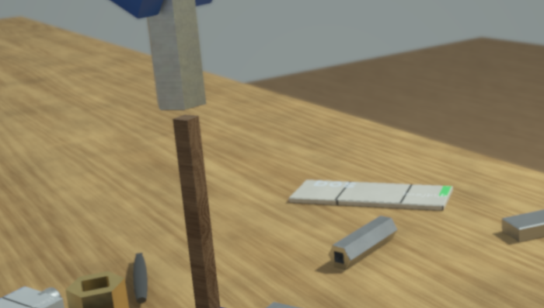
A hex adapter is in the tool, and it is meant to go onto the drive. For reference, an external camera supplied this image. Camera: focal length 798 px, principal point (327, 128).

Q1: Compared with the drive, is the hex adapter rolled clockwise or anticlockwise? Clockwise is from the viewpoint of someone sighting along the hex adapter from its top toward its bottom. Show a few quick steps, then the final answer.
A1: Across its bottom, its midline runs from (159, 104) to (204, 104)
Matched to the drive, that would run from (163, 102) to (201, 106)
So it's rolled about 17° anticlockwise
=> Anticlockwise
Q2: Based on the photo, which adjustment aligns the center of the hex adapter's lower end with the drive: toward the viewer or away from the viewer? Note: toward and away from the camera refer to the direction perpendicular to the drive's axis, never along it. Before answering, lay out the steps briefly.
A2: Bottom at (181, 104), drive at (185, 117)
Gap along the axis ≈ 9.3 mm
Pushed straight on, it lands at (185, 134)
Its miss has a component of 16.7 px toward the viewer
Scale that way ≈ 0.79 px/mm
Offset = 16.7 / 0.79 = 21.1 mm
=> Away
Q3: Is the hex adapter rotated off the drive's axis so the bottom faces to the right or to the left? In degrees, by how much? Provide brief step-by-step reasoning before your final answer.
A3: Bottom at (181, 104)
30 mm back along its center line: (169, 4)
If it were straight, that would be at (169, 3)
The difference has a component of 0.0 px to the right
At about 3.52 px/mm, that's 0.0 / 3.52 = 0.0 mm
Its top leans asin(0.0 / 30) = 0° that way
=> 0°
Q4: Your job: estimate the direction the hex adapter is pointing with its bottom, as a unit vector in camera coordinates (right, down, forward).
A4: [0.06, 0.96, 0.27]
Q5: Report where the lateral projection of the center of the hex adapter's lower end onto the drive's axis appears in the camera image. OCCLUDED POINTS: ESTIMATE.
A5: (182, 89)
